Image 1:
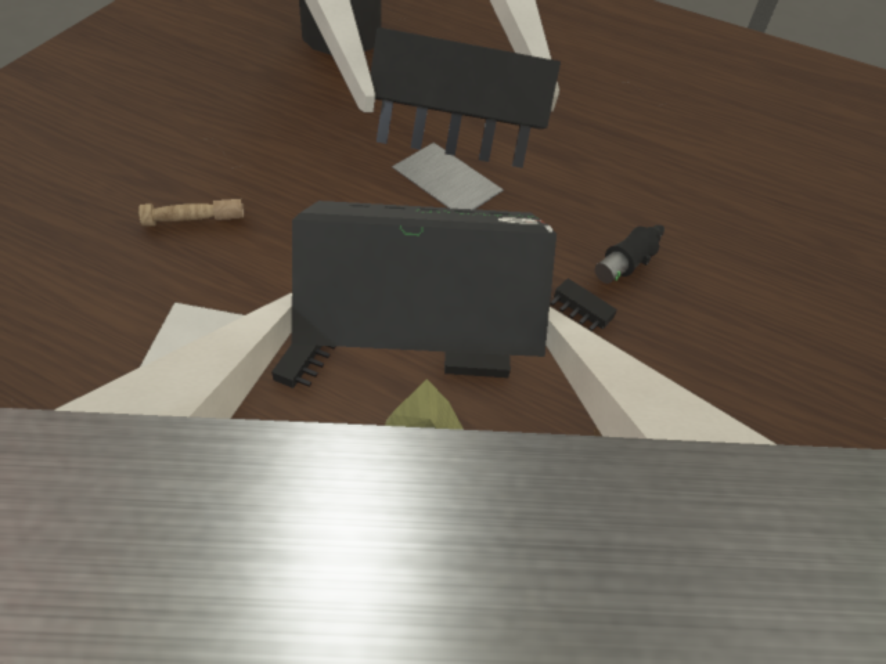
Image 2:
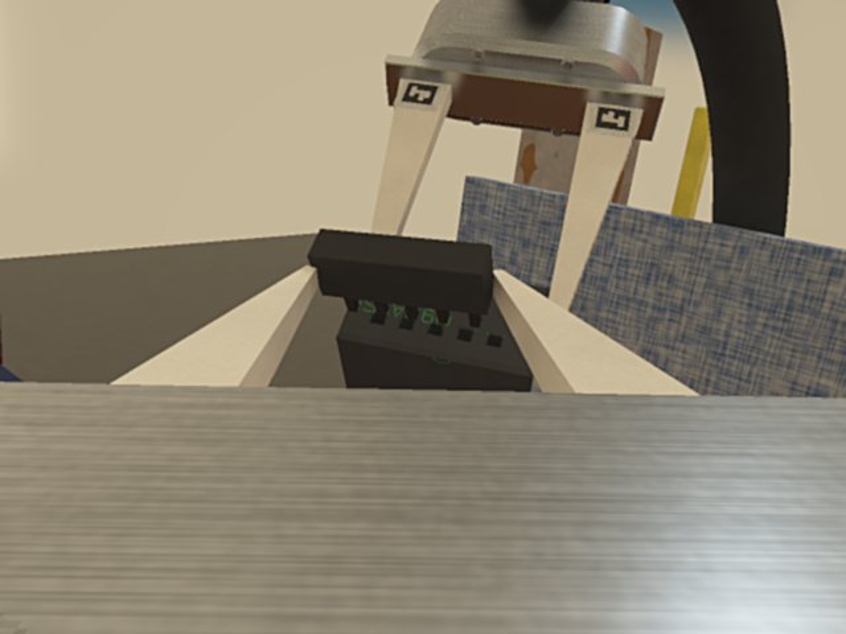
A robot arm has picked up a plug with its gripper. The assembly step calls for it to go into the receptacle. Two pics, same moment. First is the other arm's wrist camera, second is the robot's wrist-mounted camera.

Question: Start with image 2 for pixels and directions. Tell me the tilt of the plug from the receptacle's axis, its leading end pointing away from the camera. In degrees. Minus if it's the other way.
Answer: -1.0
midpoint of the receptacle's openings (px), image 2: [435, 328]
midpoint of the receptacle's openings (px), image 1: [429, 209]
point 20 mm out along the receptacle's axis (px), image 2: [434, 280]
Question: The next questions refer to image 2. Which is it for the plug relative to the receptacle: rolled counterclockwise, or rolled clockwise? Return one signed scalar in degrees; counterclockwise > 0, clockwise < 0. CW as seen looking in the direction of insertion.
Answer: -0.5
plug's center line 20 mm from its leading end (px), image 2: [399, 261]
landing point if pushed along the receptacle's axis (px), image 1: [446, 208]
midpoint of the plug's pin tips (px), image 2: [413, 315]
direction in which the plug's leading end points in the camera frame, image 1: [-0.17, 0.96, 0.23]
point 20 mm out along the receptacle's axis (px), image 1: [434, 119]
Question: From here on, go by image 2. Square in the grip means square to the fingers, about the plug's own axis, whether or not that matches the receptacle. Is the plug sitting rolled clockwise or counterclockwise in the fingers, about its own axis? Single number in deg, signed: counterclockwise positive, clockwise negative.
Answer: -15.4
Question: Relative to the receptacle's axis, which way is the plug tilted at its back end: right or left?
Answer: left
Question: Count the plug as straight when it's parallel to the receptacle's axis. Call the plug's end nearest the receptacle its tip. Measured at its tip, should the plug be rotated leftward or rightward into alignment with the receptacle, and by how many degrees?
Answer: Leftward, 6.7°
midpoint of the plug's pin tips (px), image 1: [449, 155]
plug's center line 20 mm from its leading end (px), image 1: [465, 65]
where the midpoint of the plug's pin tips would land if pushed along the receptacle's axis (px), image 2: [415, 343]
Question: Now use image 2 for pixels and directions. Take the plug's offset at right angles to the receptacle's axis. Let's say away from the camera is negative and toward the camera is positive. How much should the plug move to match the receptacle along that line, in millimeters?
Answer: -4.7 mm
